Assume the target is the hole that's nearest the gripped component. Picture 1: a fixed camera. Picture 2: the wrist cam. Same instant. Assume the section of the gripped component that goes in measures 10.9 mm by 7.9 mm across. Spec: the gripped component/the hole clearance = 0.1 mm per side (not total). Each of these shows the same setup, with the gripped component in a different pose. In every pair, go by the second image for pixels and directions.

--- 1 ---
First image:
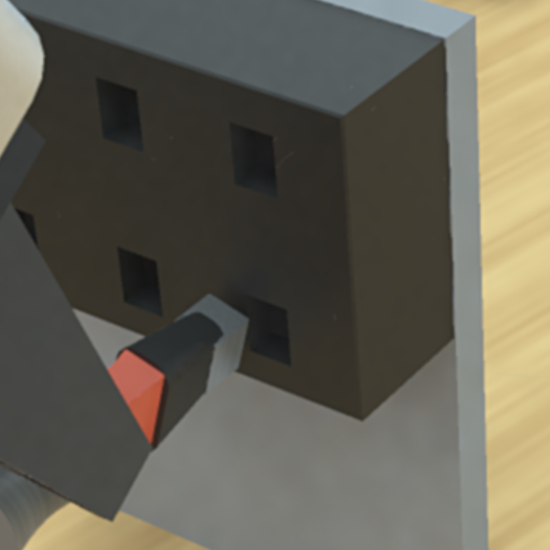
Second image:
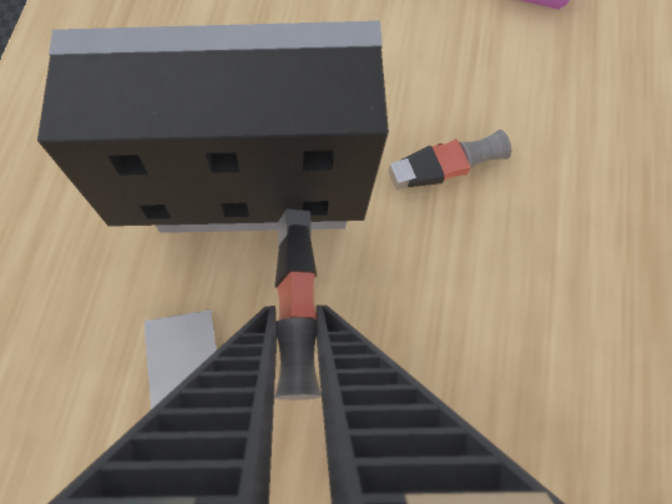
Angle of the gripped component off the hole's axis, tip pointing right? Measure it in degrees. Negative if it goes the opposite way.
0
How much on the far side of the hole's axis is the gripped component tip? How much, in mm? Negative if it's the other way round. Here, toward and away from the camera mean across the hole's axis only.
1
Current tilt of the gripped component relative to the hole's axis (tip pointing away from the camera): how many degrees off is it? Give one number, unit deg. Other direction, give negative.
0
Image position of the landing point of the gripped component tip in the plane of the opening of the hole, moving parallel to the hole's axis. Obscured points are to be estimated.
(293, 210)
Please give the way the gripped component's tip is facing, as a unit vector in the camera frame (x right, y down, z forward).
[-0.02, -0.94, 0.34]
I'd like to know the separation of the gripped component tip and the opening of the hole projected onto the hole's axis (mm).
2 mm

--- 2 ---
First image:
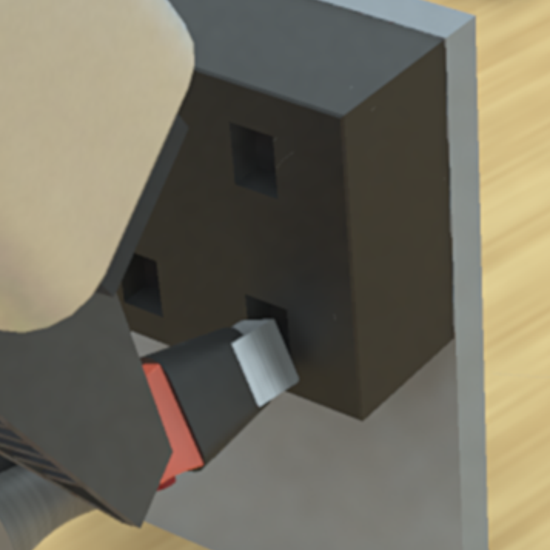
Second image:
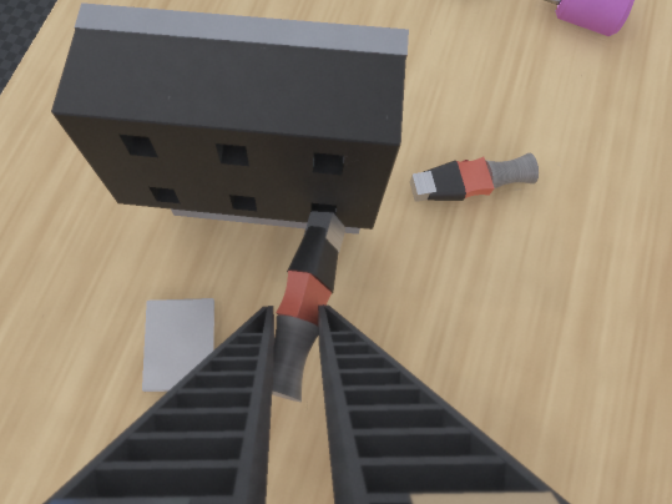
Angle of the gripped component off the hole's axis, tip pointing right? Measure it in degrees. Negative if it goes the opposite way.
10
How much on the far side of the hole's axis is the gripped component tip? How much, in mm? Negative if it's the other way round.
2
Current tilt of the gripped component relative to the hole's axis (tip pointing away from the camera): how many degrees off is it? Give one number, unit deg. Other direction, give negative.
-1
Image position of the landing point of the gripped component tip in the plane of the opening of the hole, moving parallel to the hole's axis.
(329, 214)
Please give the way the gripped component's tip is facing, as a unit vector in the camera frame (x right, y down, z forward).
[0.28, -0.91, 0.30]
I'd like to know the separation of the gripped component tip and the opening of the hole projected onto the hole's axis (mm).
2 mm

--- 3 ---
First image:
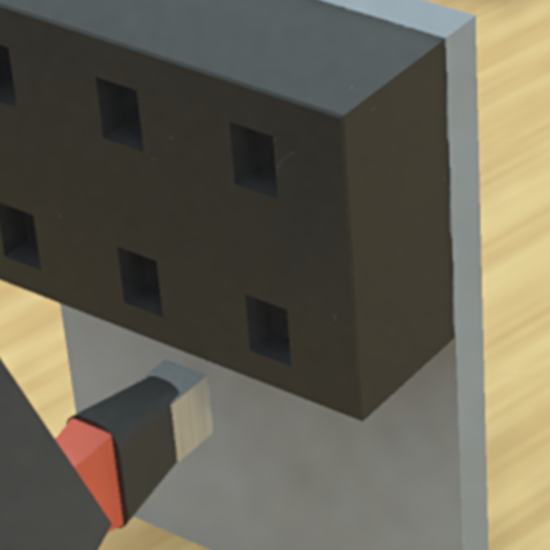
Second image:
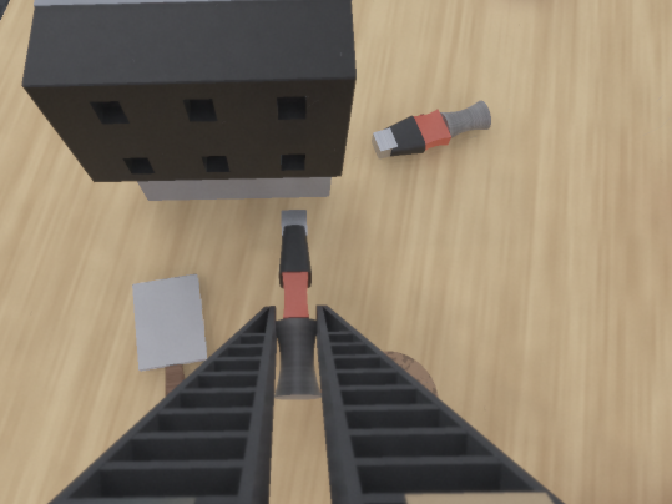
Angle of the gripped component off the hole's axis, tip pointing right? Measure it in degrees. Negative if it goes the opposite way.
0
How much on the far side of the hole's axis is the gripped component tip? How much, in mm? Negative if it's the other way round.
0
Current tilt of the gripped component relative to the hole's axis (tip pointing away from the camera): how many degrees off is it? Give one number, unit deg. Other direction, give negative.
0
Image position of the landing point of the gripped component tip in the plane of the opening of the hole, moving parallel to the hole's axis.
(292, 162)
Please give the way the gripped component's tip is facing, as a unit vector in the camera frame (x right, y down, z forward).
[-0.02, -0.94, 0.34]
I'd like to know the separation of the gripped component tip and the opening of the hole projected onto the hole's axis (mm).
20 mm
